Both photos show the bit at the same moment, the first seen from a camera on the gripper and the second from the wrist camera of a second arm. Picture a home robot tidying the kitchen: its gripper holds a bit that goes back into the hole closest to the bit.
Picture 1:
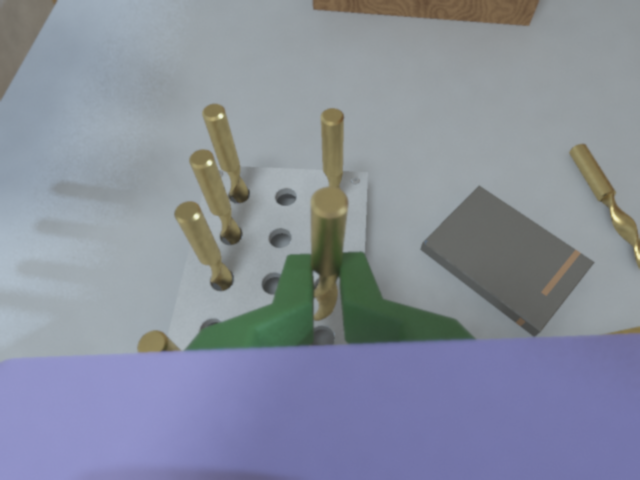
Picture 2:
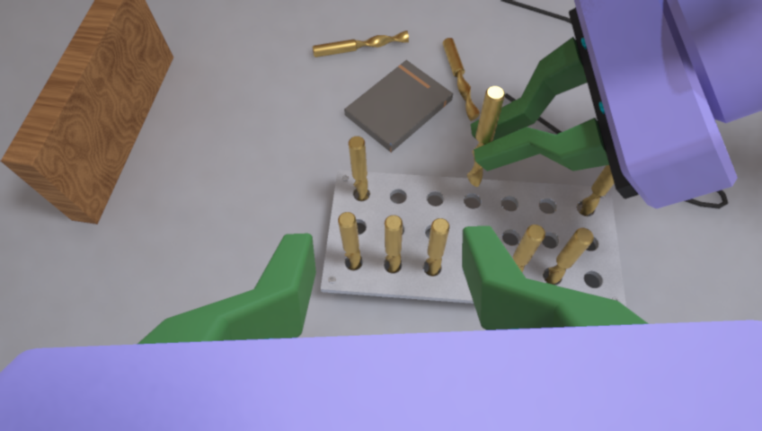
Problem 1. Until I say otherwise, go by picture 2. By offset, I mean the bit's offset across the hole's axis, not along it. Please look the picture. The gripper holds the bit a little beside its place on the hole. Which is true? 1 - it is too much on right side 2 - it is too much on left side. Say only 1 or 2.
2
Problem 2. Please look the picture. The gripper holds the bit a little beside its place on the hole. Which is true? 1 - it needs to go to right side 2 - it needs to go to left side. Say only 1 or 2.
1
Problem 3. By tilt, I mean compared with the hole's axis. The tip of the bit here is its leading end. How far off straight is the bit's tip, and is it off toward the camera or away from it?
2°, toward the camera
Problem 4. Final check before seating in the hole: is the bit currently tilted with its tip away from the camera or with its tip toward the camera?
It is tilted with its tip 2° toward the camera.
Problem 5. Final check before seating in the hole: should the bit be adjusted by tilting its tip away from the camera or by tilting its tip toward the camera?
It should be adjusted by tilting its tip 2° away from the camera.
